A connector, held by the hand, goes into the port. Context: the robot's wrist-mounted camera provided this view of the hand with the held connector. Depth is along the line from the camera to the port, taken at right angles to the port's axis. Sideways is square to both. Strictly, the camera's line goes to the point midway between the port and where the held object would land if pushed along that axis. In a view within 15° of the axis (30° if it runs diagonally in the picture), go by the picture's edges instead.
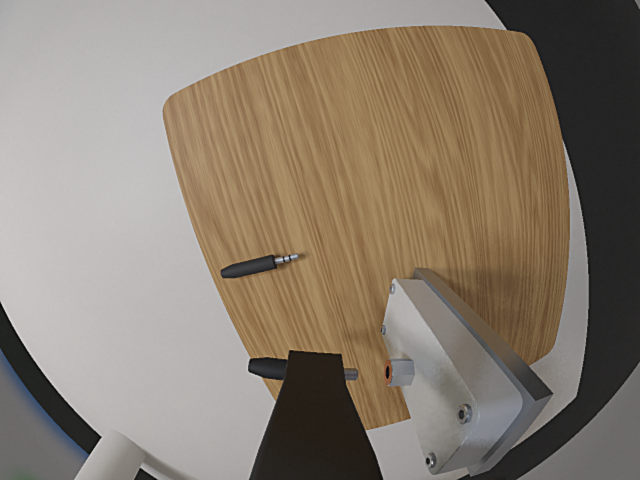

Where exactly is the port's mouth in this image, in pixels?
[387, 372]
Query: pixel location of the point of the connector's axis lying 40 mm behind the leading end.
[261, 367]
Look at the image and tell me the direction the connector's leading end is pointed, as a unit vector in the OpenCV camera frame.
[1.00, 0.09, 0.02]
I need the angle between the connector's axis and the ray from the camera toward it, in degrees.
78°
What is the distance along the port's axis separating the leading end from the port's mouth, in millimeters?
12 mm
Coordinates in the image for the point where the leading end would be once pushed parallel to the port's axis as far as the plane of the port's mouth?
[385, 374]
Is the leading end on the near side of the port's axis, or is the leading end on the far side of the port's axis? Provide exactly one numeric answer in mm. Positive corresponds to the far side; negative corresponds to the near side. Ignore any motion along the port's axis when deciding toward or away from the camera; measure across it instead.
3
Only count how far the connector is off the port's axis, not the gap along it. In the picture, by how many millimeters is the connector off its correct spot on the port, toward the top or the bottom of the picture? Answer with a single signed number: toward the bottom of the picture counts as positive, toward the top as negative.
+1 mm
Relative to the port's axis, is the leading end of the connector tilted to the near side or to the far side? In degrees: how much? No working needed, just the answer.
0°
